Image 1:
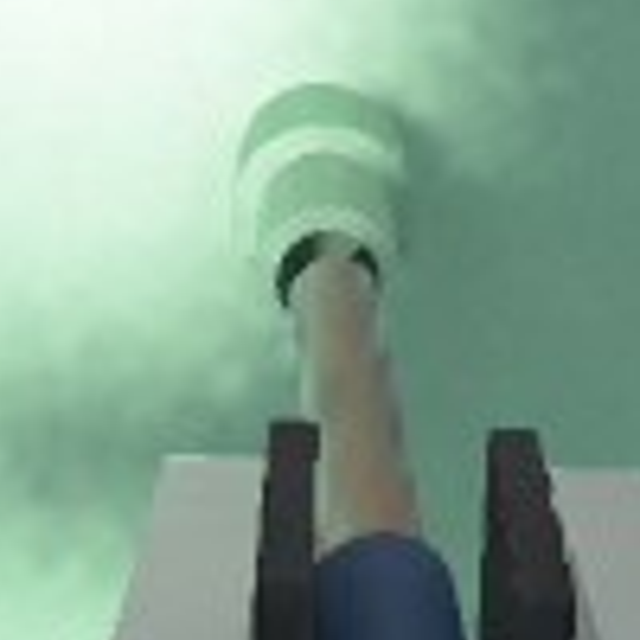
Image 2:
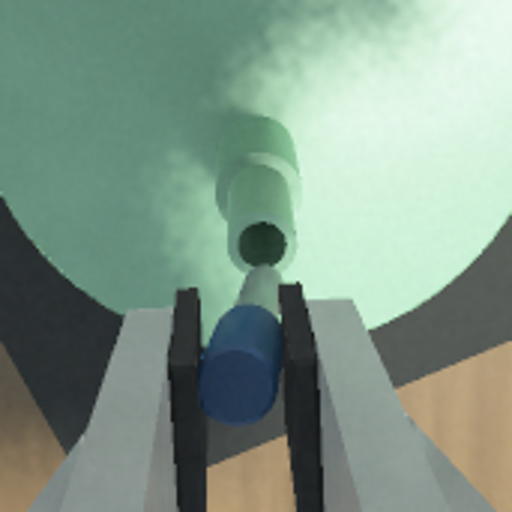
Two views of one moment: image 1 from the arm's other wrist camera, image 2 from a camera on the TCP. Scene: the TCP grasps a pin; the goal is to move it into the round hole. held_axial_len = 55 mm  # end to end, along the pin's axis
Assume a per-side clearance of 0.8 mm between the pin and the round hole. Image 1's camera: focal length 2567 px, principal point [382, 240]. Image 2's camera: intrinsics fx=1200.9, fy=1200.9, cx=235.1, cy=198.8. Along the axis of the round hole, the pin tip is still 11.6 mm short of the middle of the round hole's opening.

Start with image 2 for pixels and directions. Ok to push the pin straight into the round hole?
Not yet. Tilt the pin's rear end 3° right and 12° to the far side, pivoting on its tip. Move the pin 1 mm to the near side. Then push it straight in.
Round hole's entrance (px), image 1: [328, 281]
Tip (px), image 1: [333, 297]
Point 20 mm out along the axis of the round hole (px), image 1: [333, 350]
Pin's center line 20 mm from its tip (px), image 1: [357, 452]
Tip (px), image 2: [263, 285]
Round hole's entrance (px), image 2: [262, 245]
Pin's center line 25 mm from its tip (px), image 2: [253, 321]
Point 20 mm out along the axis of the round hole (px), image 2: [265, 299]
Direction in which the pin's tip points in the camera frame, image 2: [0.07, -0.09, 0.99]
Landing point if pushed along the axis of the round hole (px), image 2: [261, 254]
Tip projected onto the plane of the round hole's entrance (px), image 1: [330, 260]
